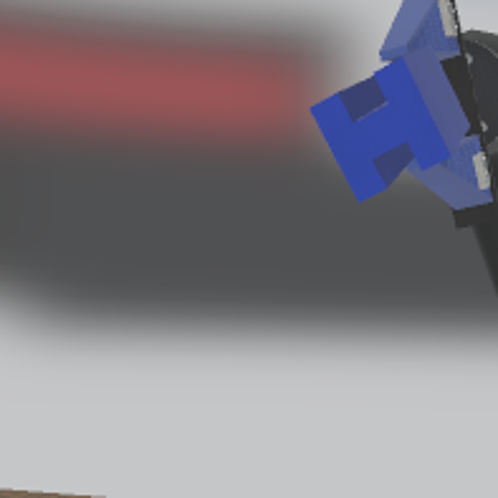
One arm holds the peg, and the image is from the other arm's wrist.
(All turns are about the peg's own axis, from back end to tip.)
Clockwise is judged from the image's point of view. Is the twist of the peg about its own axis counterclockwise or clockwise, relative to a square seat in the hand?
counterclockwise

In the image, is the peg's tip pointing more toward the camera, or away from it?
toward

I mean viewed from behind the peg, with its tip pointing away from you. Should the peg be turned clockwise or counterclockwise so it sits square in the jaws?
counterclockwise
